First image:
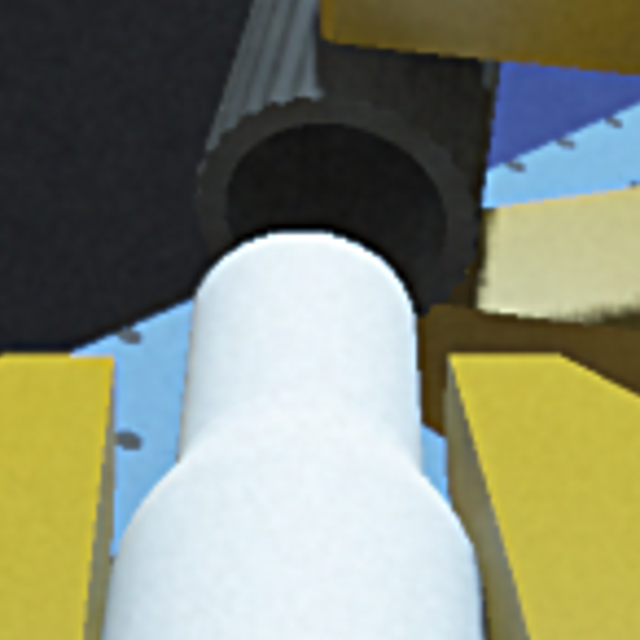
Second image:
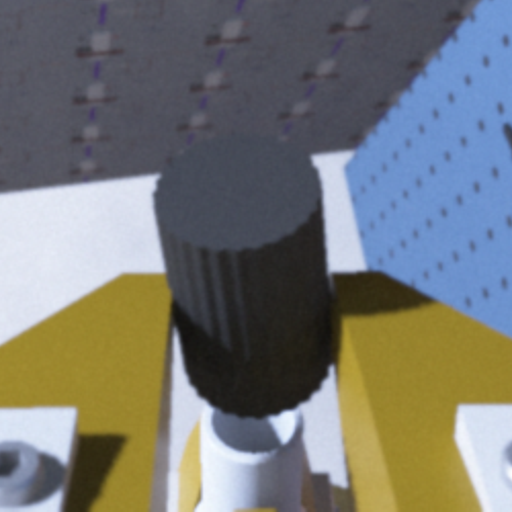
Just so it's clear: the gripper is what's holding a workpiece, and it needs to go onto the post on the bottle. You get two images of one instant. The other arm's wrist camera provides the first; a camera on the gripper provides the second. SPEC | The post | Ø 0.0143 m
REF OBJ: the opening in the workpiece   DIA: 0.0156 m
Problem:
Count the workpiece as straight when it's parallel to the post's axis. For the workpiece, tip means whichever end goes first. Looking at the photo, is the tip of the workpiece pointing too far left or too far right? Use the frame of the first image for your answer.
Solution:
It's pointing too far left.
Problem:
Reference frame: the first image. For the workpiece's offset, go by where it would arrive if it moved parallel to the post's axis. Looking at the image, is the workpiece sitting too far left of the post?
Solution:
No
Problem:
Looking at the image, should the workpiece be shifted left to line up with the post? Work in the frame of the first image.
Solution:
Yes
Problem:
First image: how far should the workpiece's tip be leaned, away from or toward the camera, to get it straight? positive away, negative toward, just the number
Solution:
-5.9°
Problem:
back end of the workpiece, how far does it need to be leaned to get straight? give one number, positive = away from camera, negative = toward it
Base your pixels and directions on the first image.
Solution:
+5.9°
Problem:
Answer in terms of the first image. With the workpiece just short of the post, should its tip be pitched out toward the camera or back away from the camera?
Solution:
Out toward the camera
